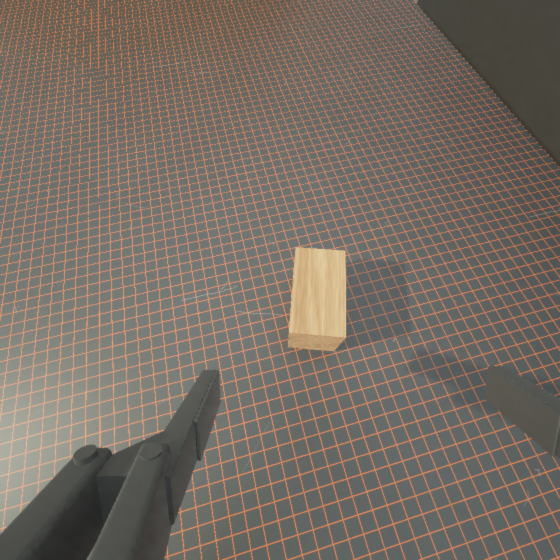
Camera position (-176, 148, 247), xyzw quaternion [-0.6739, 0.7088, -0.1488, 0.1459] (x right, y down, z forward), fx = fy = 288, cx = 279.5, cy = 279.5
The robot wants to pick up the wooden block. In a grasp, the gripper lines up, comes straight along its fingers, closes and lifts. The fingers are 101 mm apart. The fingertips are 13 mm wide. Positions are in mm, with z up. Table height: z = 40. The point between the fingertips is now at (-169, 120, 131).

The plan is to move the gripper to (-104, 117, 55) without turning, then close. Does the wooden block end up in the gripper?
Yes.
